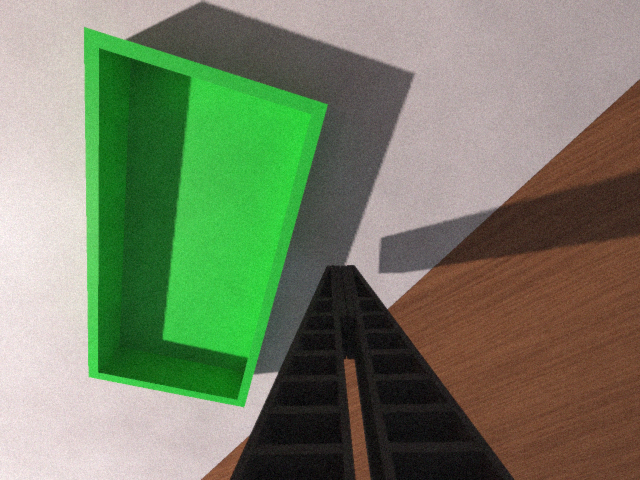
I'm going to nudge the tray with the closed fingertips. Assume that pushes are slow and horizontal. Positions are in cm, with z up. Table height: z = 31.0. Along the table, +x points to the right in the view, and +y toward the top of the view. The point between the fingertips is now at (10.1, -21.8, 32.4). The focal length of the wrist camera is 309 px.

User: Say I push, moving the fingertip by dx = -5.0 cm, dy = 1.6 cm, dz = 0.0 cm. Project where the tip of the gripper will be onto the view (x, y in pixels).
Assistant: (208, 248)

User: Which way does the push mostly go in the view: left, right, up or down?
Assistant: left

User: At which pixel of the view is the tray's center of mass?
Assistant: (197, 251)

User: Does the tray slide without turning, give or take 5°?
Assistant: No
